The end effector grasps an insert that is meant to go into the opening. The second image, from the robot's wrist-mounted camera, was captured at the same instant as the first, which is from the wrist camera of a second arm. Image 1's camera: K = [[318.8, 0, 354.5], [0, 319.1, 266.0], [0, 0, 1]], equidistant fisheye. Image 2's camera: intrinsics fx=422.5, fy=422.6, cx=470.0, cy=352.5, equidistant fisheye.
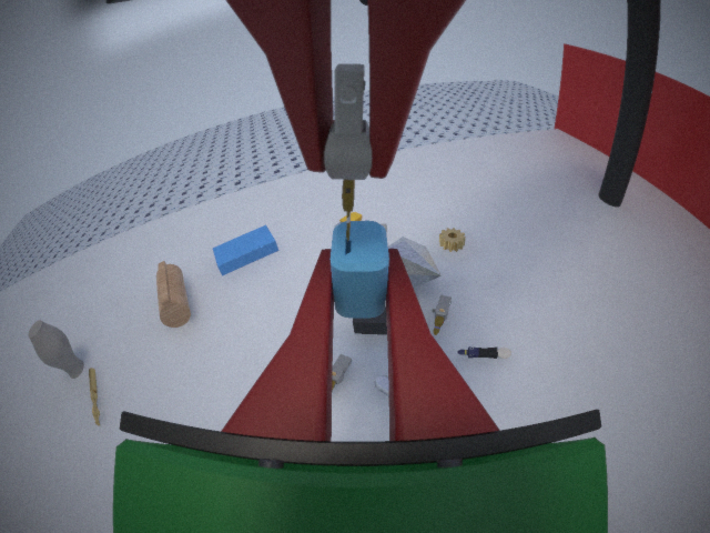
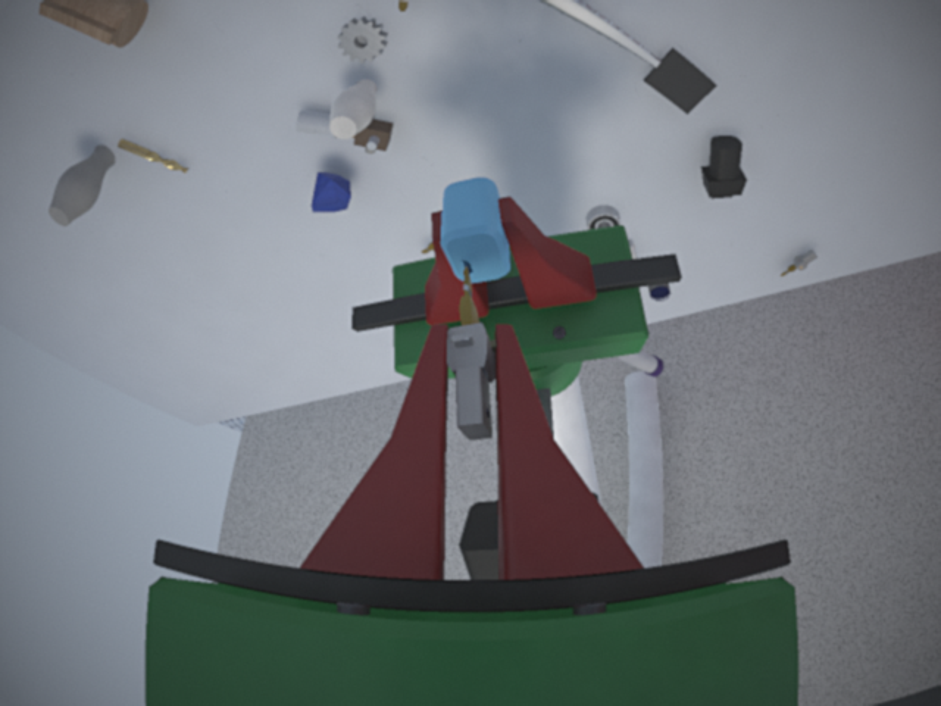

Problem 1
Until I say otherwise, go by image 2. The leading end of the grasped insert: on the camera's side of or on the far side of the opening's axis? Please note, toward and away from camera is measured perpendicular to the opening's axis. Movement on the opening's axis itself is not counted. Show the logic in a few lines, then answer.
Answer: Image 2: tip at (467, 268), opening at (468, 267)
Image 1: tip at (348, 239), opening at (348, 246)
Let g be the gap along the axis, d the offset away from image 2's camera, and s the offset to the right in image 2
s ≈ -0.3 mm
In image 2 it looks 0.3 mm out along the axis: 0.76 g + 0.65 d = 0.3
In image 1 it looks 1.9 mm out along the axis: 0.77 g - 0.61 d - 0.2 s = 1.9
Solving: g = 1.4 mm, d = -1.2 mm
Answer: Camera's side

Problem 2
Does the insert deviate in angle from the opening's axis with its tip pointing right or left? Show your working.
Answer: Tip at (467, 268)
30 mm back along its center line: (472, 372)
If it were straight, that would be at (467, 373)
The difference has a component of 4.7 px right
At about 4.5 px/mm, that's 4.7 / 4.5 = 1.0 mm
Its back end leans asin(1.0 / 30) = 2° that way, so its tip points left
Answer: Left

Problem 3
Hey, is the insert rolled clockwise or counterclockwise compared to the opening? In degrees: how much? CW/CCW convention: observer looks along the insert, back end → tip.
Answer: 1 degree clockwise
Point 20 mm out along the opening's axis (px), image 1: (345, 179)
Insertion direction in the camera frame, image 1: [0.02, 0.72, 0.69]
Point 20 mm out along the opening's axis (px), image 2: (468, 332)
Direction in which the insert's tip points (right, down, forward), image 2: [-0.04, -0.87, 0.48]
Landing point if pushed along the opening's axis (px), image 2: (467, 264)
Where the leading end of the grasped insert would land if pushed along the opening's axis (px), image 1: (348, 243)
